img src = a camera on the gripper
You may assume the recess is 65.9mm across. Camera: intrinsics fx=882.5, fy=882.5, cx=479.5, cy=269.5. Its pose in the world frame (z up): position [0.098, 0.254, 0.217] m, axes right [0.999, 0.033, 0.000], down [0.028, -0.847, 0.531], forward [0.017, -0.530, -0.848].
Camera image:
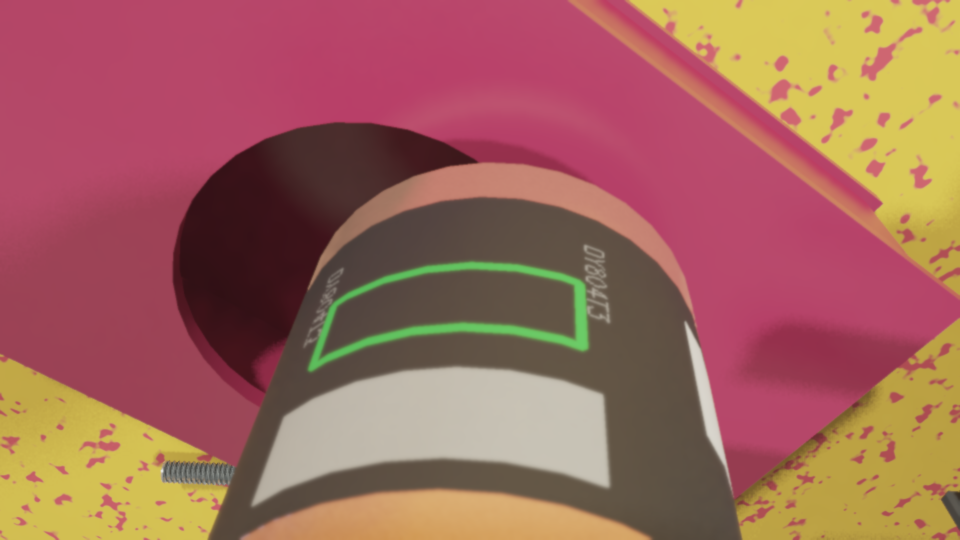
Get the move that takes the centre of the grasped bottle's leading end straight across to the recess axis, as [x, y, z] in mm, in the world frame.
[-23.5, 0.2, 0.0]
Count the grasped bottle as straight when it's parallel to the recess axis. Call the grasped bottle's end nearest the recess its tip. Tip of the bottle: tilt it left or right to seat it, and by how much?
Left by 4°
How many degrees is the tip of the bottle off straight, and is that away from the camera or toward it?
2°, toward the camera
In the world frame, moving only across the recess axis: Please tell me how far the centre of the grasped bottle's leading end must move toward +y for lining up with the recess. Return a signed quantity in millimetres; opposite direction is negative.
0.2
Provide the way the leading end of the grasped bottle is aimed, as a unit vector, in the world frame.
[0.07, 0.04, -1.00]
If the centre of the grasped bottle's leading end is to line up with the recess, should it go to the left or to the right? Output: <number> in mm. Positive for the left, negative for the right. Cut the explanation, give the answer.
23.5
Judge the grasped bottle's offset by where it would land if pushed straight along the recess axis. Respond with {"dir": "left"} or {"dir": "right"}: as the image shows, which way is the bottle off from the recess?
{"dir": "right"}
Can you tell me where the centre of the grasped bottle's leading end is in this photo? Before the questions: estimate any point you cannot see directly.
(499, 326)
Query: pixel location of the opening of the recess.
(363, 298)
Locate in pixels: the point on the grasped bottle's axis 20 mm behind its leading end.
(491, 407)
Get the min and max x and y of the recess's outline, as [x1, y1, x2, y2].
[172, 122, 552, 438]
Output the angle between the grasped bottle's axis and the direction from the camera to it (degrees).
38
